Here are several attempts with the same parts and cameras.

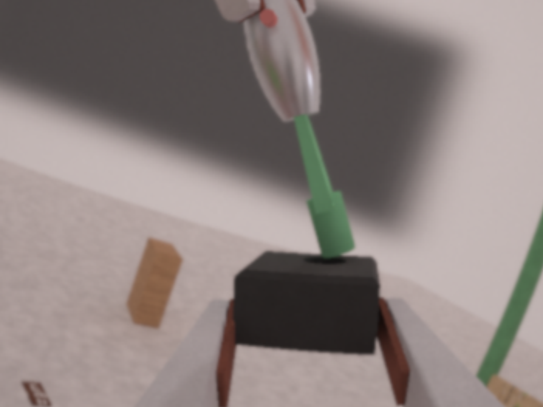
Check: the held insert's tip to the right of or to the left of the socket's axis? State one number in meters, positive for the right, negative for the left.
0.003
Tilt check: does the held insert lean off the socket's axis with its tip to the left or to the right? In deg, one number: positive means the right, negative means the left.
18
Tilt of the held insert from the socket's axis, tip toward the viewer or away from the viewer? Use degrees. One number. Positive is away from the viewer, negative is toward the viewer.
2

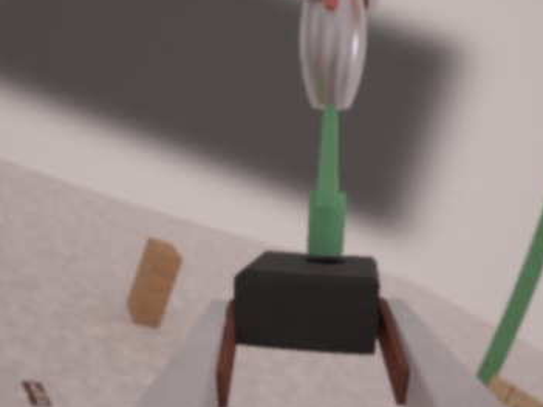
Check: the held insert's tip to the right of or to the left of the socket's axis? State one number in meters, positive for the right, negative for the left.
0.000
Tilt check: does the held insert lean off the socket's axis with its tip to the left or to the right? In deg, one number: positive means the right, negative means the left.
0
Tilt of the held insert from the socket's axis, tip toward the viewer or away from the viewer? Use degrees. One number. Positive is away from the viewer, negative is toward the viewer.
0

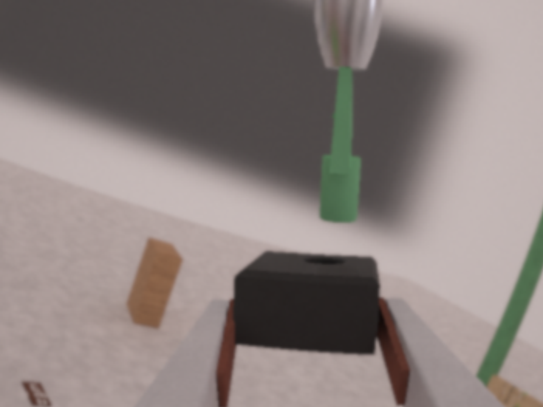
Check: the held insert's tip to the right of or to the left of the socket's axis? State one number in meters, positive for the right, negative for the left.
0.003
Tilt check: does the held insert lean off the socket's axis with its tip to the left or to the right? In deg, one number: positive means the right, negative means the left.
-1
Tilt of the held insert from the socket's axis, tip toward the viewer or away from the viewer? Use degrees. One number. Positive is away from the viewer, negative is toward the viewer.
6

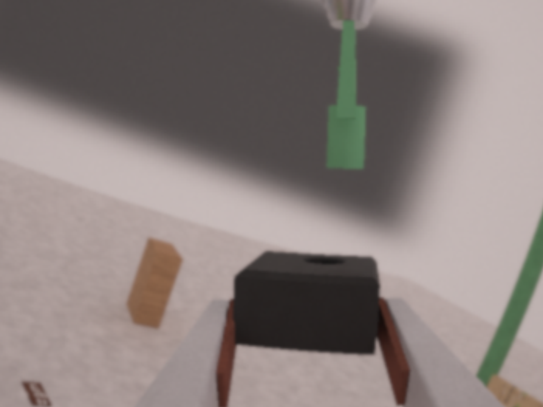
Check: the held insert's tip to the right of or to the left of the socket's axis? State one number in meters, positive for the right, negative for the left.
0.004
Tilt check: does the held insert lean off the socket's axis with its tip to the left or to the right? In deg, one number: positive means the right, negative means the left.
0
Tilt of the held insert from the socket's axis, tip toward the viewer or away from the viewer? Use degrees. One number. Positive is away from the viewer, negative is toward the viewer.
0
